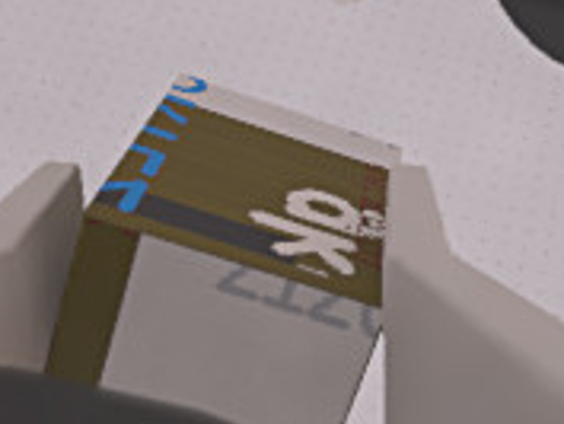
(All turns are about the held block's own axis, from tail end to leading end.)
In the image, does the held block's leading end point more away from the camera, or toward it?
Away
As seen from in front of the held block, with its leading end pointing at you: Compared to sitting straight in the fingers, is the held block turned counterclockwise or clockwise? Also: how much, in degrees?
19° counterclockwise
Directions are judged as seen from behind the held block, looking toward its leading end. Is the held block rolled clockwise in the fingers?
Yes
